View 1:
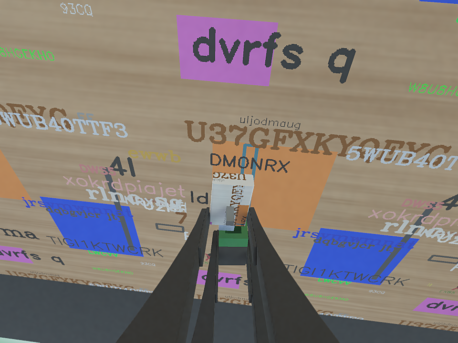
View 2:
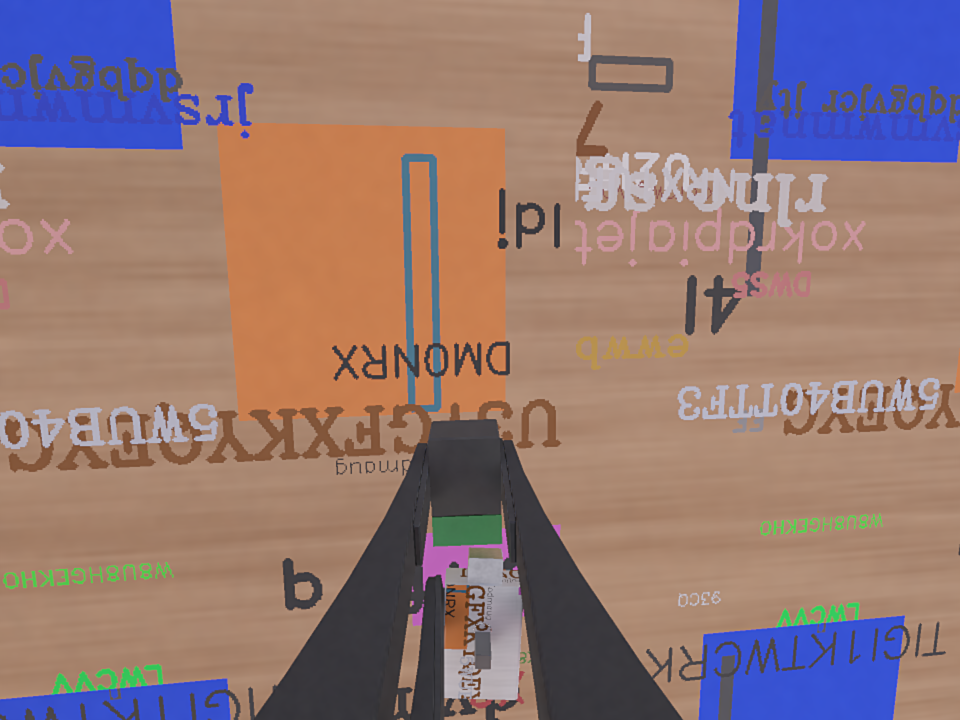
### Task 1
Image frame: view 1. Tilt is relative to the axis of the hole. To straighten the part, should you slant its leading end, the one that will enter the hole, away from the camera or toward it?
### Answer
toward
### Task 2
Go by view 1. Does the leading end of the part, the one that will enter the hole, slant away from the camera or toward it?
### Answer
away
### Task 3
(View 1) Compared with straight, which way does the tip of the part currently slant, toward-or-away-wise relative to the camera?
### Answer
Away from the camera
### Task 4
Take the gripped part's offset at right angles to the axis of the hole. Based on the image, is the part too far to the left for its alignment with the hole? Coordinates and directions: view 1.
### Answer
Yes
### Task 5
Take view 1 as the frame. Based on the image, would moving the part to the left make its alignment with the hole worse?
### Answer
Yes
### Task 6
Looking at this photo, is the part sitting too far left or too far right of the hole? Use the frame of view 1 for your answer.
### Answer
It's sitting too far left.
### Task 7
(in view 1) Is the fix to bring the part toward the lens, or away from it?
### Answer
Away from the lens, 2 mm.
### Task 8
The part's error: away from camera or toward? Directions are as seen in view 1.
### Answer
Toward the camera.
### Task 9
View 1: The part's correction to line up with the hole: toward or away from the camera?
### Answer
Away
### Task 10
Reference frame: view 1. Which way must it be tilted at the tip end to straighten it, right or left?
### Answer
right
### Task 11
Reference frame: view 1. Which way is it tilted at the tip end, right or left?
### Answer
left
